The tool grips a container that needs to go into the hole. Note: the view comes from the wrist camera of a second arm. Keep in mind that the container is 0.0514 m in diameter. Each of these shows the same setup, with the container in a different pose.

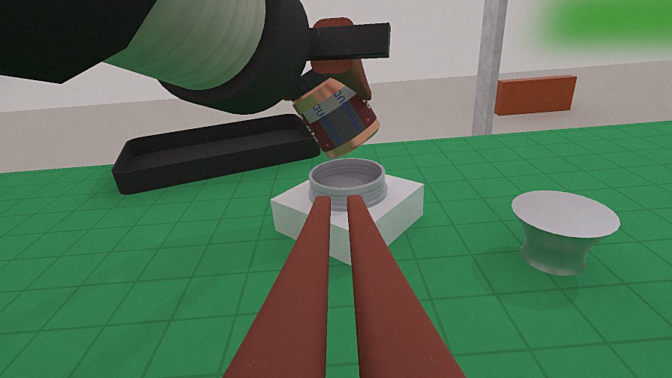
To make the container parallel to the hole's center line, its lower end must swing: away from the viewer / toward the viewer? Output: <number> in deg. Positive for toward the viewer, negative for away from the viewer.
-6
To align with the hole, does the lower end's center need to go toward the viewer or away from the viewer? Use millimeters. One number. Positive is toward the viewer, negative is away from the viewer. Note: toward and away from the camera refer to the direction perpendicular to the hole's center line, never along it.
4.8
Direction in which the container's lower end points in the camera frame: [0.53, 0.80, 0.28]
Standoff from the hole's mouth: 24.2 mm

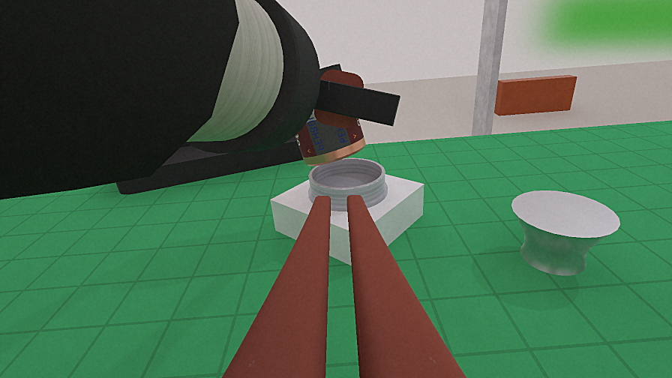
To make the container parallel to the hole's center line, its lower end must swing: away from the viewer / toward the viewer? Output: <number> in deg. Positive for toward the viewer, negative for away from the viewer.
-11
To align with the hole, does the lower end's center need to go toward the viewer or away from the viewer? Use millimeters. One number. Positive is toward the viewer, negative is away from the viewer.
-4.3
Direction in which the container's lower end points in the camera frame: [0.31, 0.92, 0.25]
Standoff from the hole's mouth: 17.0 mm

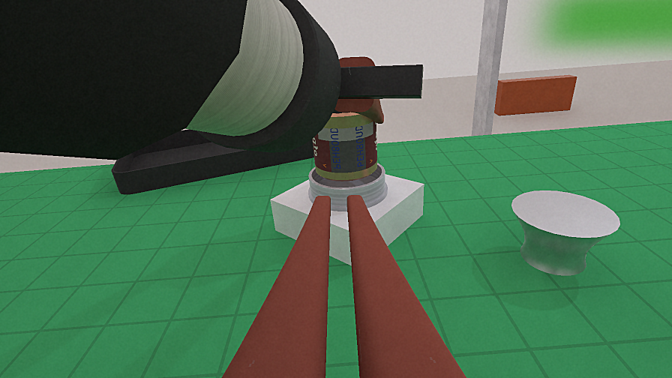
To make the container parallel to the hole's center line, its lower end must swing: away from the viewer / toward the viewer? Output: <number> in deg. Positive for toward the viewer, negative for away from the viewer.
0
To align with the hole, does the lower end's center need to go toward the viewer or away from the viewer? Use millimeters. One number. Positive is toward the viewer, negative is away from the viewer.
0.0
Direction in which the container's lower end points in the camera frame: [0.07, 0.90, 0.43]
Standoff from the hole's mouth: 2.6 mm
